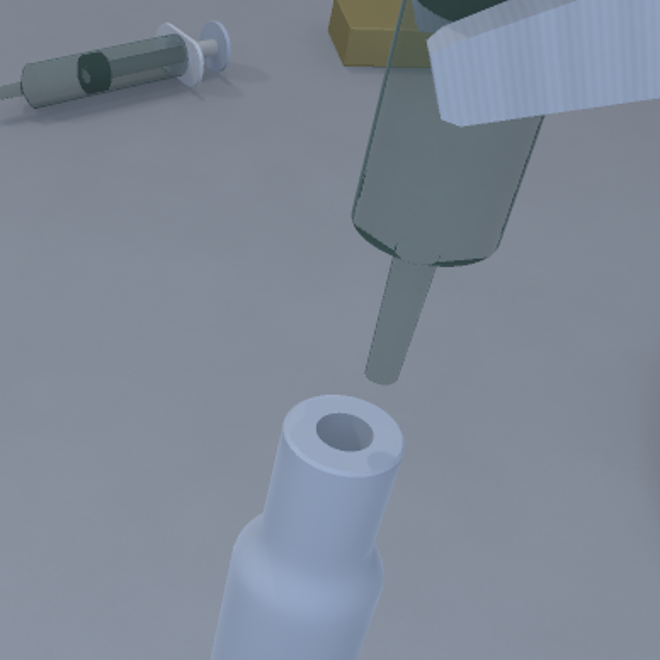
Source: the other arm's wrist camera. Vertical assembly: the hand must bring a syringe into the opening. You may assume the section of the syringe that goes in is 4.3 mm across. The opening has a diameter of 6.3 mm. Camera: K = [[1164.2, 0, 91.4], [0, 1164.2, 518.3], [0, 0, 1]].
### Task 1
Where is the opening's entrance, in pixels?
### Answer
(344, 431)
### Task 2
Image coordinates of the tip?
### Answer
(381, 374)
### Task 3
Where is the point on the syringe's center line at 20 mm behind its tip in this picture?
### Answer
(432, 202)
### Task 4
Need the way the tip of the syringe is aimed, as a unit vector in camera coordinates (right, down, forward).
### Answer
[-0.05, 0.69, 0.72]
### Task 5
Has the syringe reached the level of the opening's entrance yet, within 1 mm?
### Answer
no
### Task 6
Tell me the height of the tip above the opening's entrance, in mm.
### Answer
8.1
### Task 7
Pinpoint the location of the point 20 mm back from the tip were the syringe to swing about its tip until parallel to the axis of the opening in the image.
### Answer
(432, 202)
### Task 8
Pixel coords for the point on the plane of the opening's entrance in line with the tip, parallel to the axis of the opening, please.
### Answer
(364, 433)
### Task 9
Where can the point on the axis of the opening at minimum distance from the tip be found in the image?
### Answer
(361, 373)
